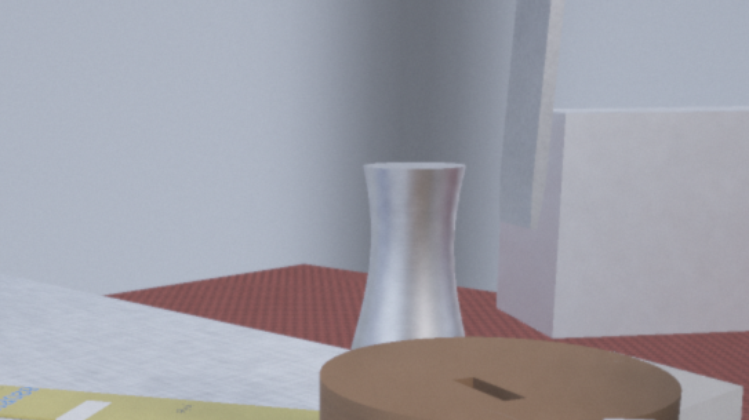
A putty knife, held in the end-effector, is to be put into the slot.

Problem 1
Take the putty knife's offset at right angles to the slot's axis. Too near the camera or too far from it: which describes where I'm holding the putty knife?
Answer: Too far from it.
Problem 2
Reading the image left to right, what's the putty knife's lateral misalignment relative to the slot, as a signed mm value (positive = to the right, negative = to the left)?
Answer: +3.7 mm
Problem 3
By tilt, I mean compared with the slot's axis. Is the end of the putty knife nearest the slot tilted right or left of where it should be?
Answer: left
